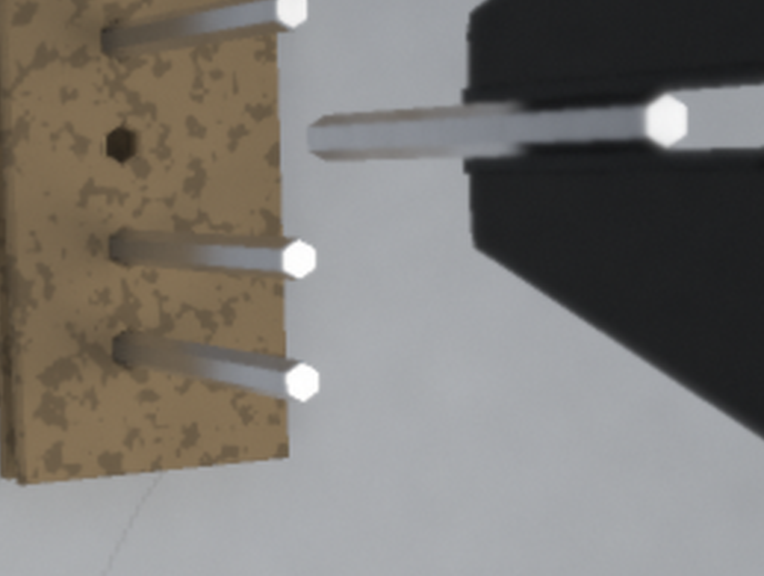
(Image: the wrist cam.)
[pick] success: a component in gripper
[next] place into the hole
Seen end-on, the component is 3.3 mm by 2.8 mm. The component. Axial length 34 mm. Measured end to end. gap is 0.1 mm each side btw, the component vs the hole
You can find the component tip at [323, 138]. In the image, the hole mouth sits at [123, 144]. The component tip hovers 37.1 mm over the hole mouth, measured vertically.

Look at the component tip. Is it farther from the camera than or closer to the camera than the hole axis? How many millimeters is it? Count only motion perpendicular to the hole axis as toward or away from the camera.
Closer, 1.9 mm
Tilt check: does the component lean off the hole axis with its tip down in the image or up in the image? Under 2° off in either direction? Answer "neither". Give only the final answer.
neither
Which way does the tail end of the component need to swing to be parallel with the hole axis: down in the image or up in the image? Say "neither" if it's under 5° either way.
neither
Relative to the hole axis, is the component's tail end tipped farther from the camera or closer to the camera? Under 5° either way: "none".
none
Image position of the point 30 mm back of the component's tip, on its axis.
[615, 123]
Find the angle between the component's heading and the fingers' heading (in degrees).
0°
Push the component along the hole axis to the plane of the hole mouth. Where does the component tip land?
[104, 149]
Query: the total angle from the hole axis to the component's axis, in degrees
0°
